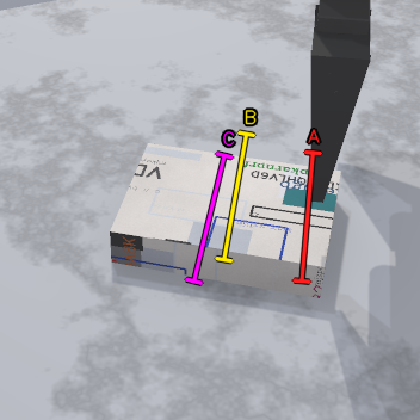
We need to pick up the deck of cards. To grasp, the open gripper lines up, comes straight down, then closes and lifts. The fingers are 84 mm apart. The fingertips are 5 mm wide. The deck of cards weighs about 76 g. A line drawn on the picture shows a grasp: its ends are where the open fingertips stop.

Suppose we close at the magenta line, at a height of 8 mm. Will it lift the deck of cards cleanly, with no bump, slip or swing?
Yes.
